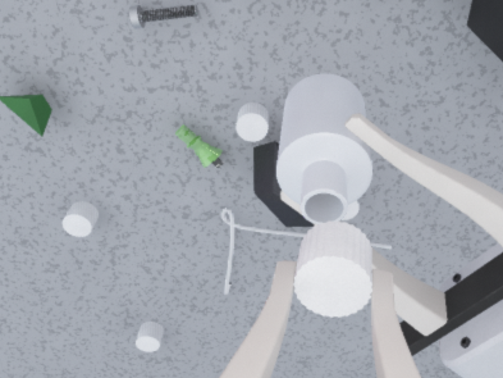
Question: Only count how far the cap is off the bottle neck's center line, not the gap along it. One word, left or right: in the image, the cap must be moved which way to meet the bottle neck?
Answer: left

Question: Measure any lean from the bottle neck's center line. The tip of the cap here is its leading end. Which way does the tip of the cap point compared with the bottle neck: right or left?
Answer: Right

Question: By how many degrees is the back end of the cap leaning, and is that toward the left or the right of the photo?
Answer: 4°, toward the left.

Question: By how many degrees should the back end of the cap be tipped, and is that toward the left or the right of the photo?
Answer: 4°, toward the right.

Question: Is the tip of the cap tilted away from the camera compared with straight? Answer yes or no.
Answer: yes

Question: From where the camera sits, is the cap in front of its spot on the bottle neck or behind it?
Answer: behind
